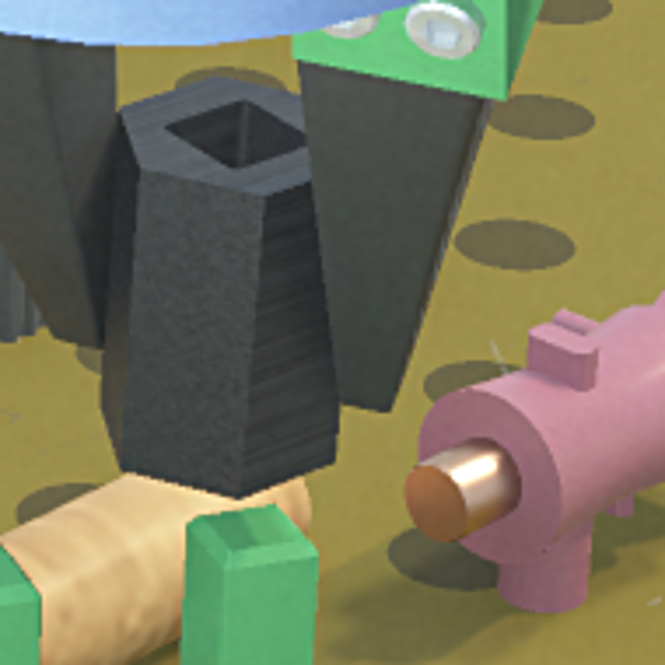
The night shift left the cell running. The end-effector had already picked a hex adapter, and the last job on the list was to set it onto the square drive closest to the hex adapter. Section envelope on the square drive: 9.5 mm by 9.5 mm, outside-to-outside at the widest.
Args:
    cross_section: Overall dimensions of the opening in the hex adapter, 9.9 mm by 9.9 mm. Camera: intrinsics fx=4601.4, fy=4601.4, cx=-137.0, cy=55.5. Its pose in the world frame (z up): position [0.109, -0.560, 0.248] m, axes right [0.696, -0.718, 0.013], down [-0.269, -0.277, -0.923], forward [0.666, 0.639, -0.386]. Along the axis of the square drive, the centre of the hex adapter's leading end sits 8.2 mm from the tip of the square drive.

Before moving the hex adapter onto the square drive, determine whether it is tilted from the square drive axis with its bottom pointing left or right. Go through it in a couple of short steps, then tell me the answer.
Bottom at (216, 435)
30 mm back along its center line: (239, 141)
If it were straight, that would be at (230, 131)
The difference has a component of 9.4 px right
At about 11.47 px/mm, that's 9.4 / 11.47 = 0.8 mm
Its tail end leans asin(0.8 / 30) = 2° that way, so its bottom points left
So: left
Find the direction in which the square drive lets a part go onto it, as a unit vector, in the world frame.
[0.00, 0.00, -1.00]
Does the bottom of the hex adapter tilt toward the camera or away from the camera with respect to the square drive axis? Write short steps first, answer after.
If it were straight, the hex adapter would be seen about 63° from end-on
It's seen about 59° from end-on
Its tail end leans 63 - 59 = 4° toward the camera, so its bottom points away from the camera
So: away
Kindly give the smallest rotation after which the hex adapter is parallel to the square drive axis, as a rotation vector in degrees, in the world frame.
[-4, 2, 0]
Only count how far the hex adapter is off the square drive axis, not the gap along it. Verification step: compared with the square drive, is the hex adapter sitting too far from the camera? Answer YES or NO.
YES
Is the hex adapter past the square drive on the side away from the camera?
Yes
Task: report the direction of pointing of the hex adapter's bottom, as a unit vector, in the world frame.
[0.04, 0.06, -1.00]
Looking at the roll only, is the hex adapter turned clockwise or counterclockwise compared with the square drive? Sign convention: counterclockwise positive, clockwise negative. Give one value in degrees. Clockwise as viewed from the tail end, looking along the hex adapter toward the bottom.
18
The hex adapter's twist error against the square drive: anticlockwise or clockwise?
The twist error is anticlockwise.
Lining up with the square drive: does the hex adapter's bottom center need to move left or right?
right
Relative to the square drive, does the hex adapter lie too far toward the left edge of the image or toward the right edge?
It lies too far toward the left edge.
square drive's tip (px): (252, 527)
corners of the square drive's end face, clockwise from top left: (195, 513), (275, 501), (310, 541), (229, 553)
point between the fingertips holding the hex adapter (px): (229, 357)
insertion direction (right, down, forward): [-0.01, 0.92, 0.39]
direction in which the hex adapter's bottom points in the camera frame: [-0.03, 0.89, 0.45]
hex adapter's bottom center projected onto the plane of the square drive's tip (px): (212, 515)
